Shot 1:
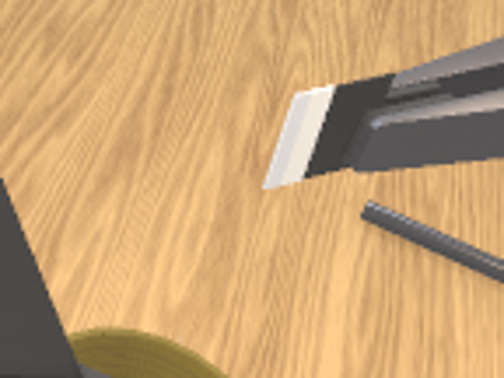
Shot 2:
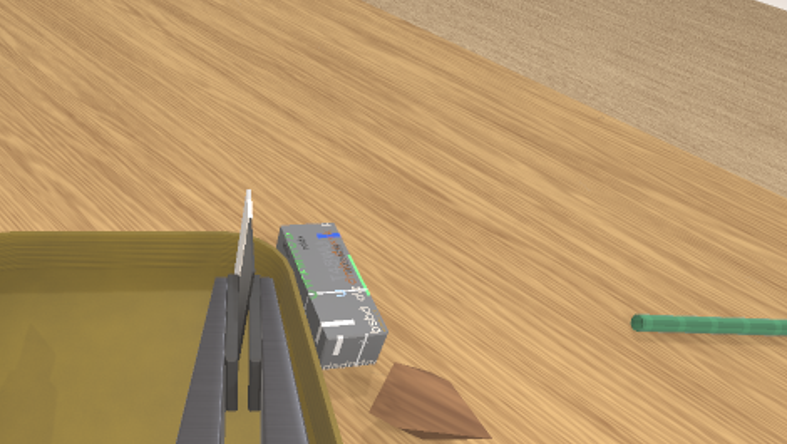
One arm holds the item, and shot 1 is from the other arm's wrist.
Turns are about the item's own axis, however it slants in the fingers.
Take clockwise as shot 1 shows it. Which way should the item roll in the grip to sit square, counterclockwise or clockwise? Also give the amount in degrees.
6.5° clockwise

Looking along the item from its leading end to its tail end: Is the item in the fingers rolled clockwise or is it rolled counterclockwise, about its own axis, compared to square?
Counterclockwise

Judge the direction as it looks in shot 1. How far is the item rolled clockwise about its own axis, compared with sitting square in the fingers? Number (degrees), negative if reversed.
-6.5

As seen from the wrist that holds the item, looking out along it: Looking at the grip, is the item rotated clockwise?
Yes
